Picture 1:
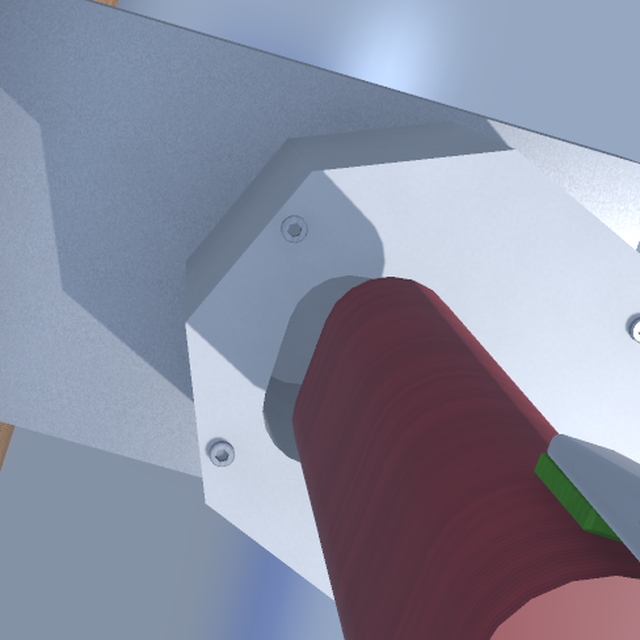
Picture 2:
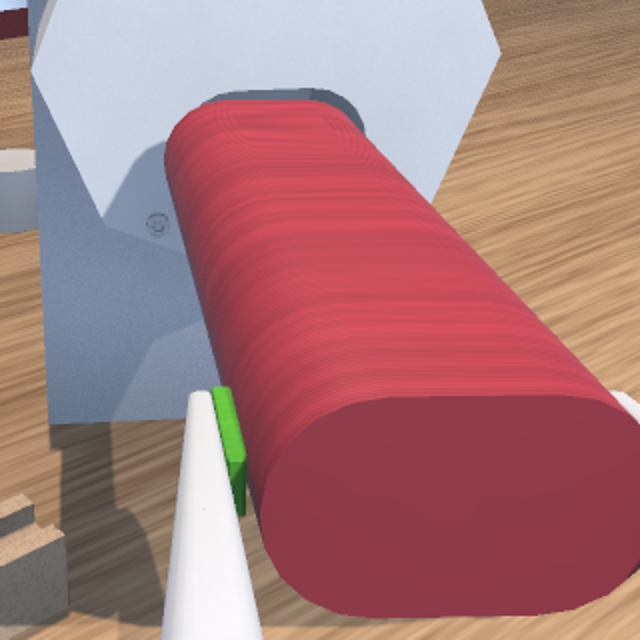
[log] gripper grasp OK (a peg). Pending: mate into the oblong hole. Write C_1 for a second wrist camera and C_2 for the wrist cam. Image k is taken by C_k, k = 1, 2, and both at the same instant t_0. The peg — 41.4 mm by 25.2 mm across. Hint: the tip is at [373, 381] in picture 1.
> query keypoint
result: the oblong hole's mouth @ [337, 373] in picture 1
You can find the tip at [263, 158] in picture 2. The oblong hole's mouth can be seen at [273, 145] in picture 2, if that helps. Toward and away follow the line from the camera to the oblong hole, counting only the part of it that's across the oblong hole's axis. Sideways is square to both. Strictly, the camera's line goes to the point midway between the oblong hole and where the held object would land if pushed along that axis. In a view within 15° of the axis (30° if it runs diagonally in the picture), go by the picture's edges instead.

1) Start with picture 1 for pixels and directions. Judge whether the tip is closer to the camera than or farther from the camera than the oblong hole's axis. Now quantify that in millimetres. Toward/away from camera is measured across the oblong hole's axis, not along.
closer, 2 mm
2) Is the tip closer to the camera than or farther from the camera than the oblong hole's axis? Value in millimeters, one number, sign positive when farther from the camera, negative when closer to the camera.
-2
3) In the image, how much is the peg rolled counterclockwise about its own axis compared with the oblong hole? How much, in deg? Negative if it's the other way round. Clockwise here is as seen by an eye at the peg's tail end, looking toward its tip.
-2
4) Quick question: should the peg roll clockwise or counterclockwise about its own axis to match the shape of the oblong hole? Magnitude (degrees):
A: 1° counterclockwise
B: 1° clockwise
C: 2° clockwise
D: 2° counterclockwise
D
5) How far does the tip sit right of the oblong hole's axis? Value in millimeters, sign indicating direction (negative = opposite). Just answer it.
+6
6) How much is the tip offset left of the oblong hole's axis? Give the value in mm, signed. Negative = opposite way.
-6
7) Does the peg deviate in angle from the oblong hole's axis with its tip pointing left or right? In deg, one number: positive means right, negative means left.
0
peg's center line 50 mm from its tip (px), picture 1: [428, 492]
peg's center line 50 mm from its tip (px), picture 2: [320, 257]
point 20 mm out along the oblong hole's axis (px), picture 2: [291, 174]
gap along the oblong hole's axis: 18 mm
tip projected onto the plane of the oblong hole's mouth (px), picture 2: [248, 133]
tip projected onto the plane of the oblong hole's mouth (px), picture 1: [359, 352]
